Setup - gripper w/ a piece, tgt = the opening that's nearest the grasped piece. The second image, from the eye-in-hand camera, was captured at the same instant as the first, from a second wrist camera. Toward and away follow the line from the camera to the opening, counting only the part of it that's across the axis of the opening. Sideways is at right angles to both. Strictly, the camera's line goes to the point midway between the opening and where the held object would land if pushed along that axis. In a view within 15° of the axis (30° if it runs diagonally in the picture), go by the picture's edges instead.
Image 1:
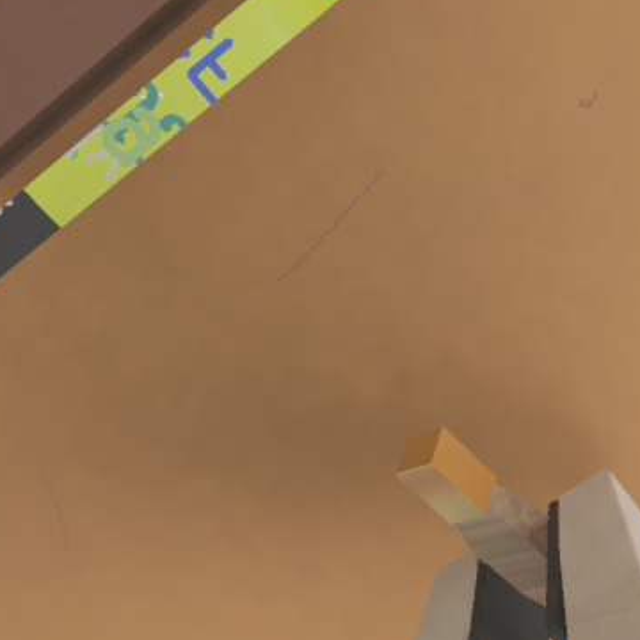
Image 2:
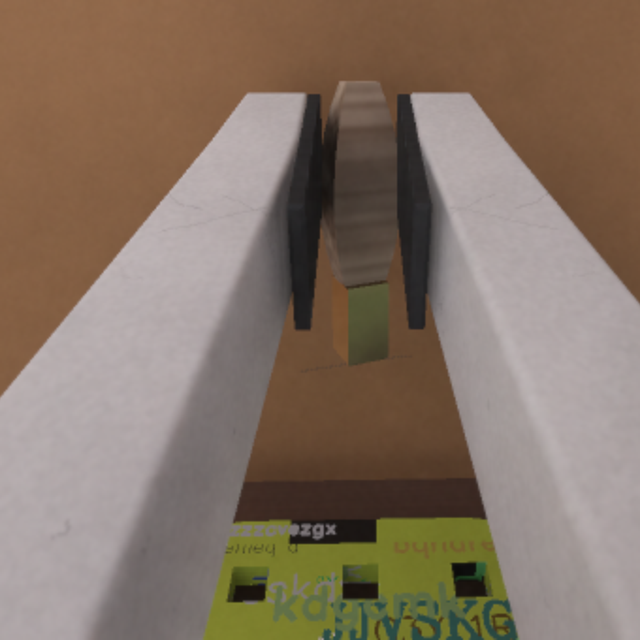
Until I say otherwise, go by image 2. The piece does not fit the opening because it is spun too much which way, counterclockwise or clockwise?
counterclockwise
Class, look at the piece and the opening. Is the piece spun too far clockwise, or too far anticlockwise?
anticlockwise
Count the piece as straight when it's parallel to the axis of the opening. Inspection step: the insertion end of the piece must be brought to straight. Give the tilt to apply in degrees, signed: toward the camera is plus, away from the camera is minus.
-11°
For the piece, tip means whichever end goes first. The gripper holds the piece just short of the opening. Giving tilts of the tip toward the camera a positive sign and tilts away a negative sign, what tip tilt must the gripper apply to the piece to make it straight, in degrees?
-11°
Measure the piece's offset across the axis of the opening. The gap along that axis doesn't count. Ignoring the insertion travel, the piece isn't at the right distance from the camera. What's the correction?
Bring it closer to the camera.
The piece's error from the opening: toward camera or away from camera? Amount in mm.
Away from camera, 2.2 mm.
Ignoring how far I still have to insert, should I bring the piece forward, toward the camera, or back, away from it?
I should bring it forward.
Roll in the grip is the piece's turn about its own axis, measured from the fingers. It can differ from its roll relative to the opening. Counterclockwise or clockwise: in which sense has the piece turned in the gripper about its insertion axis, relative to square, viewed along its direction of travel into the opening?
Counterclockwise
